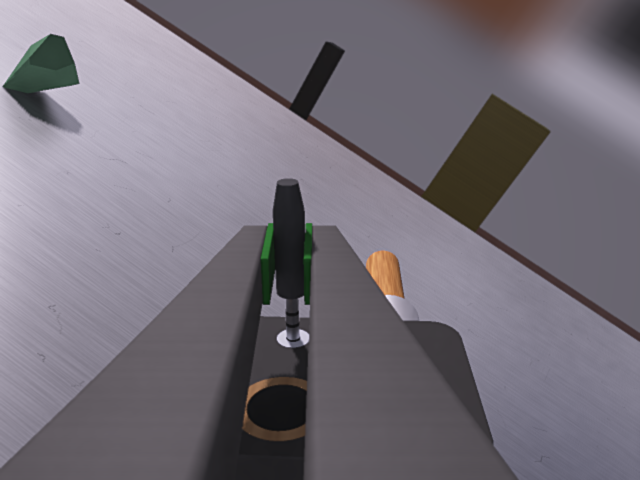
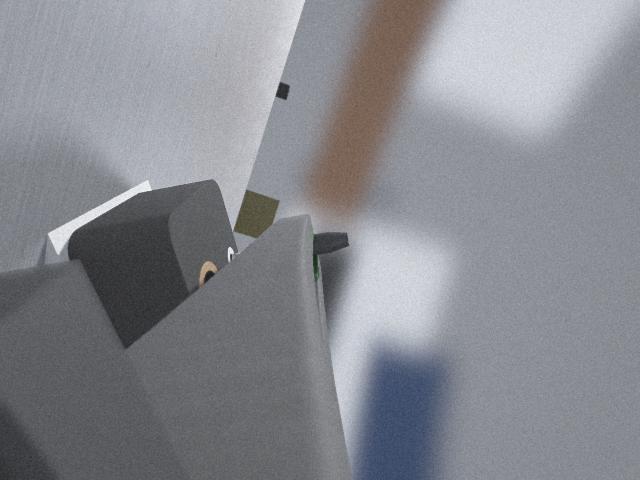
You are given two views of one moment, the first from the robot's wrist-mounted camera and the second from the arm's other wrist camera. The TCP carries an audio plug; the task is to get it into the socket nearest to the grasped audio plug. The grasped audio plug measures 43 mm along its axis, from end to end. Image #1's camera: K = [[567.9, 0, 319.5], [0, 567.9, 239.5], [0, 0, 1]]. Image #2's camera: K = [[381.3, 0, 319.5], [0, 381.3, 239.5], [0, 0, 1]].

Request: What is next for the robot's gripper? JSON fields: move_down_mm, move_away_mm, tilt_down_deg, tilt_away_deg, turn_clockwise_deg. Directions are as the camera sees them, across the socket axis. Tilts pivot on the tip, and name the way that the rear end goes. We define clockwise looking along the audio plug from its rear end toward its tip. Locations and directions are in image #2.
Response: {"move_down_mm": 0.0, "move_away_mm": 0.1, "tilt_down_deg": 0, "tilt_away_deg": 2, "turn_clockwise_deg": 0}

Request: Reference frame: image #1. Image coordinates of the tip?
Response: (293, 337)

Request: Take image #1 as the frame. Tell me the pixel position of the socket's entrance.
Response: (293, 338)

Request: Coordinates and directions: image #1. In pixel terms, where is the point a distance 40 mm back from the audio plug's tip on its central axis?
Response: (288, 194)

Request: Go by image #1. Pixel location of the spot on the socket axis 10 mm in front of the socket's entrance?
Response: (292, 304)

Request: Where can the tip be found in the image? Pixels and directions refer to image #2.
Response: (232, 258)

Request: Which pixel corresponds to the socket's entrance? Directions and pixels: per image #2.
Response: (231, 258)

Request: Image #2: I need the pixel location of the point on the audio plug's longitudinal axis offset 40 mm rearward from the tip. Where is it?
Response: (339, 240)

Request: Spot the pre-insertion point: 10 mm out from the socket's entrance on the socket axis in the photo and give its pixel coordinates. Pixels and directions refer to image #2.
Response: (258, 254)

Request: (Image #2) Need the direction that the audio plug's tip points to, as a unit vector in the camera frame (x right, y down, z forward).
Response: [-0.98, 0.16, 0.09]

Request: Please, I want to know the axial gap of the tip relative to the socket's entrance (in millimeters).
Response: 0 mm

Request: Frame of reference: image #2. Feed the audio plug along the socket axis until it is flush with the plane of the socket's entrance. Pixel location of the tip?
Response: (231, 258)

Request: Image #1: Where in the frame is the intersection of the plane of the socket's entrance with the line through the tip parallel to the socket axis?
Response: (293, 338)
